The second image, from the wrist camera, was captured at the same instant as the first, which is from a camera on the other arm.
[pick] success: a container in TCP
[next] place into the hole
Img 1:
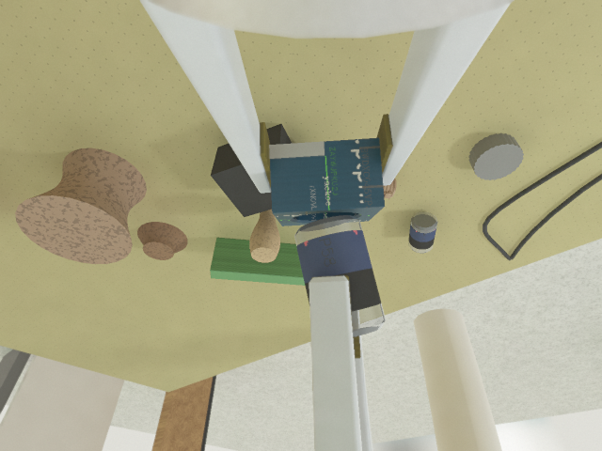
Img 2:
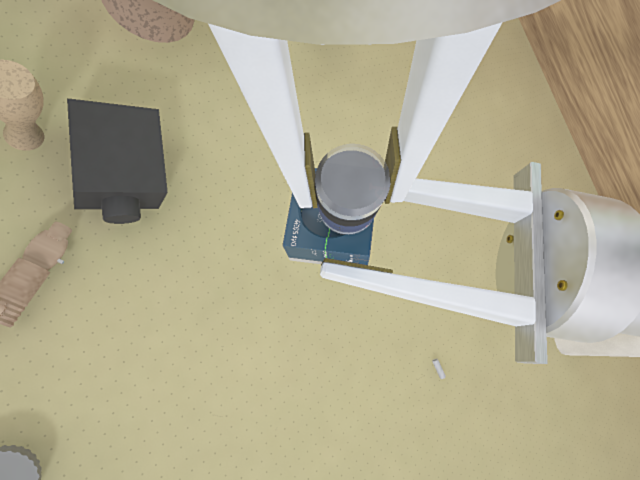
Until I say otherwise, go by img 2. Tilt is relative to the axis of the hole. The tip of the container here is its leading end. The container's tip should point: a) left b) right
b
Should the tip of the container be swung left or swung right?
It should be swung right.
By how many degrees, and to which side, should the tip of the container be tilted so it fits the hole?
2° to the right
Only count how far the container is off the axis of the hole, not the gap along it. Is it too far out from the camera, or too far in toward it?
Too far in toward the camera, 1 mm.
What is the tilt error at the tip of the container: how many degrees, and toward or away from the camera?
10° away from the camera
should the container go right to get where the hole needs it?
no
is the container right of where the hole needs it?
yes
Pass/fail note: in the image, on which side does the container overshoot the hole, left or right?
Right
